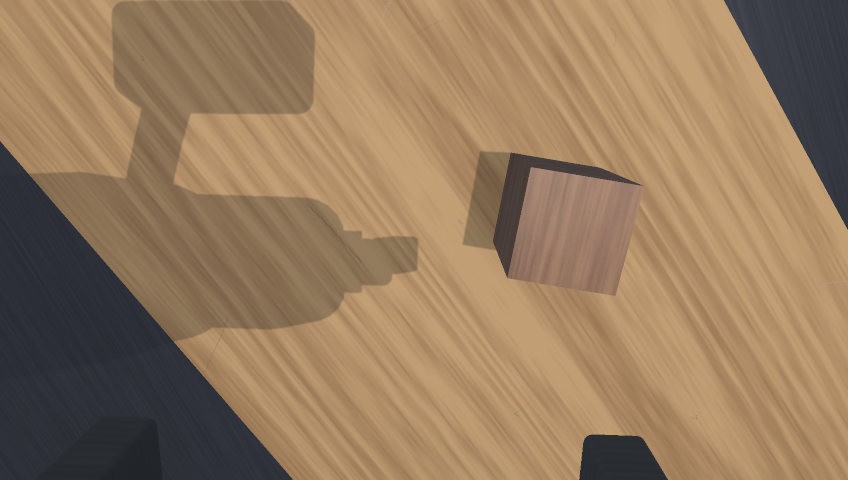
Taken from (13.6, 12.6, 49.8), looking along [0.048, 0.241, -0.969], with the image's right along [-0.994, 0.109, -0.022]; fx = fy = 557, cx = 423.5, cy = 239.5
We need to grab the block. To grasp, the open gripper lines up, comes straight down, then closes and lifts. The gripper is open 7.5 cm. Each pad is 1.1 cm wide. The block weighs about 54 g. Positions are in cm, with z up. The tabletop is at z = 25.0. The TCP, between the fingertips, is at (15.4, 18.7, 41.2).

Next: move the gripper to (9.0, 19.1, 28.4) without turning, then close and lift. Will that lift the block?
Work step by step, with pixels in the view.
Open fingertips: (472, 250) and (661, 256)
Their height above the table: 3.4 cm
Way in: clear.
The fingers overlap it by 2.0 cm from their tips.
Width at the pads: 4.1 cm
Once gripped, the pads press on it head-on.
Weight: about 54 g
Center of mass: (558, 217), 1.4 cm horizontally from the middle of where it's gripped
The pads can hold that.
Answer: Yes
